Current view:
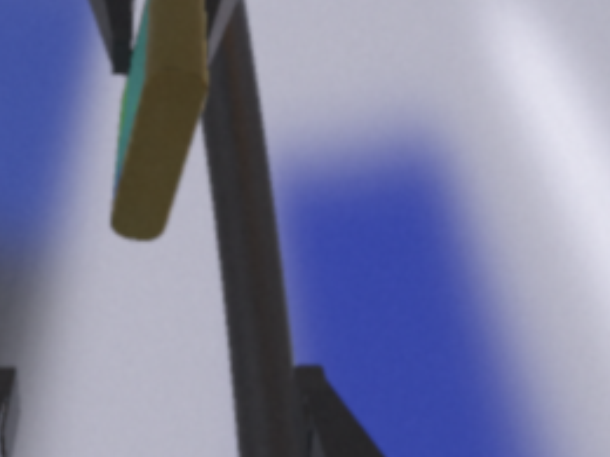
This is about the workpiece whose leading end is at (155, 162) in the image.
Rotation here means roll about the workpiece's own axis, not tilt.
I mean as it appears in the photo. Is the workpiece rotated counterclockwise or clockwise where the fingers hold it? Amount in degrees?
clockwise, 9.9°

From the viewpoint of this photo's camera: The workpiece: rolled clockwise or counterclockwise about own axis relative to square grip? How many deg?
clockwise, 9.9°

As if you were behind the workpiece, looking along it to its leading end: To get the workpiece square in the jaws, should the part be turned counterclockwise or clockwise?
clockwise

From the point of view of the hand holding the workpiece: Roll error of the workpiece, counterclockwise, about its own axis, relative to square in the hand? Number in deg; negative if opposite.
9.9
